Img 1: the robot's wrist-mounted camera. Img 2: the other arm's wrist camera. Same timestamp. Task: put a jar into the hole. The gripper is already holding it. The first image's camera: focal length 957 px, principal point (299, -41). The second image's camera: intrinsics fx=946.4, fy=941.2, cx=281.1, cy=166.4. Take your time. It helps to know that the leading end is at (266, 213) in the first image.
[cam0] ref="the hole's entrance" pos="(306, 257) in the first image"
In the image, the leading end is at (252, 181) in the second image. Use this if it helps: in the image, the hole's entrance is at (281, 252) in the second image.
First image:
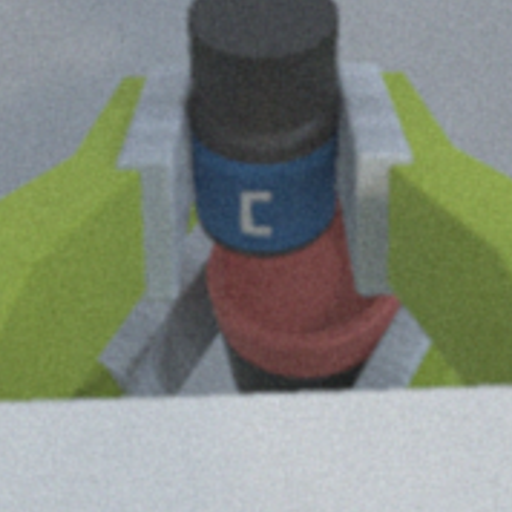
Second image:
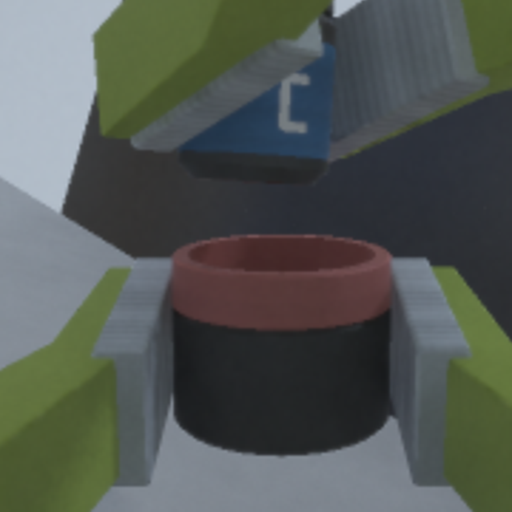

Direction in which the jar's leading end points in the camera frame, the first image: [-0.01, 0.86, 0.51]
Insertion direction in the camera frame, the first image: [0.11, 0.82, 0.56]
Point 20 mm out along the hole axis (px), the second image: (281, 112)
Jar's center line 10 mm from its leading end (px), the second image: (256, 110)
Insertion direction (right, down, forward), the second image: [0.00, 1.00, 0.10]
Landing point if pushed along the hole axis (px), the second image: (252, 256)
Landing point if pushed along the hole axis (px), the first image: (275, 259)
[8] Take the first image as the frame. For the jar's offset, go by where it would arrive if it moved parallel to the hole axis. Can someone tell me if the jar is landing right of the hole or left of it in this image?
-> It's landing left of it.
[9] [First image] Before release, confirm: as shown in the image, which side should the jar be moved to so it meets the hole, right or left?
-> Right
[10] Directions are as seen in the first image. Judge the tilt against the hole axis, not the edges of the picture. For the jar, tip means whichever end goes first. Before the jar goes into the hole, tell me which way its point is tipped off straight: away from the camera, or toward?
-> Toward
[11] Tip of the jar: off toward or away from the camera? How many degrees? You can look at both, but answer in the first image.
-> Toward, 3°
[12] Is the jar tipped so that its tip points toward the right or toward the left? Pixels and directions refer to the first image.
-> Its tip points toward the left.
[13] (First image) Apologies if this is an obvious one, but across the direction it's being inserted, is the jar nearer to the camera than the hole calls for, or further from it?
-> further
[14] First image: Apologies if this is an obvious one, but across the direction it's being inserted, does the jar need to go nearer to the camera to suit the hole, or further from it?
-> nearer
